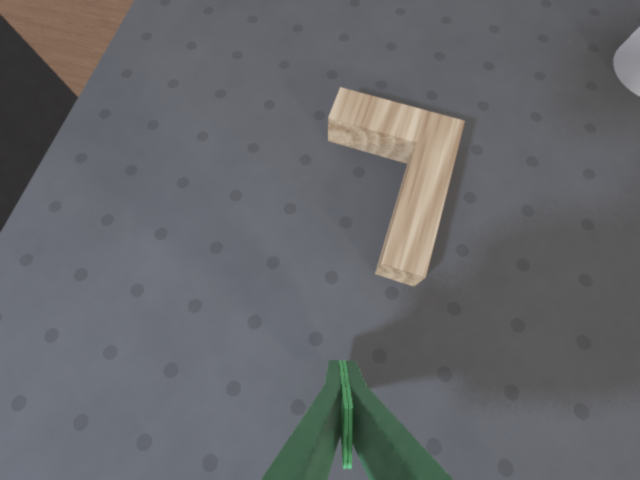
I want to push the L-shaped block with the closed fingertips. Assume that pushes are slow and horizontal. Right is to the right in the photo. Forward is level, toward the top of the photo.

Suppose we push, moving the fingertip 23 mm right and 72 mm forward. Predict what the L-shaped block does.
It slides along with almost no turn.

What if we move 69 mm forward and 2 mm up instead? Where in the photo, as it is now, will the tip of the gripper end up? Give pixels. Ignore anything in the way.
(339, 232)

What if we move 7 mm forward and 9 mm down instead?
(340, 366)

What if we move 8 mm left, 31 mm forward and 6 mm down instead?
(324, 313)

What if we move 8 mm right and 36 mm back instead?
(364, 477)

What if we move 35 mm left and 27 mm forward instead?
(265, 319)
